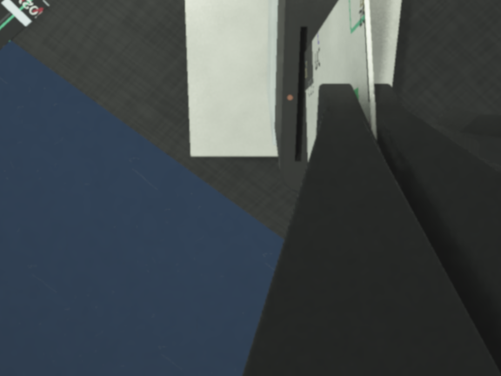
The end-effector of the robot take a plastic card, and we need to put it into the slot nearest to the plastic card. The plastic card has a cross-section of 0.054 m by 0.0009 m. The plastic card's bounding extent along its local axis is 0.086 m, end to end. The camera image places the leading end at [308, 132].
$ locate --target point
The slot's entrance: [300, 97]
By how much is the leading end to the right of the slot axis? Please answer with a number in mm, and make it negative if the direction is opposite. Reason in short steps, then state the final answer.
Leading end at [308, 132], slot at [300, 97]
Gap along the axis ≈ 23.7 mm
Pushed straight in, it lands at [300, 100]
Its miss has a component of 0.7 px to the left
Scale that way ≈ 2.7 px/mm
Offset = 0.7 / 2.7 = 0.3 mm
=> -0.3

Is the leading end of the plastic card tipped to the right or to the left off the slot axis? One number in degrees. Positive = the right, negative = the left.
-8

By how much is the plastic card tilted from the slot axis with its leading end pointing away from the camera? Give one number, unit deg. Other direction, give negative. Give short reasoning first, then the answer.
Leading end at [308, 132]
50 mm back along its center line: [335, 121]
If it were straight, that would be at [332, 236]
The difference has a component of 91.2 px nearer to the camera
At about 3.45 px/mm, that's 91.2 / 3.45 = 26.4 mm
Its tail end leans asin(26.4 / 50) = 32° that way, so its leading end points further from the camera
=> 32

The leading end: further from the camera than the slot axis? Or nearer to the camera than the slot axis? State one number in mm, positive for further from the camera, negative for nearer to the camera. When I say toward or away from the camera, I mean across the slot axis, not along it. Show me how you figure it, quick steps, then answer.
Leading end at [308, 132], slot at [300, 97]
Gap along the axis ≈ 23.7 mm
Pushed straight in, it lands at [300, 100]
Its miss has a component of 2.8 px further from the camera
Scale that way ≈ 2.41 px/mm
Offset = 2.8 / 2.41 = 1.2 mm
=> 1.2

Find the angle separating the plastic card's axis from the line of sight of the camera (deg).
8

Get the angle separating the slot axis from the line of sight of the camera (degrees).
27

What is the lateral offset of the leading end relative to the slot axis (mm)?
1.2
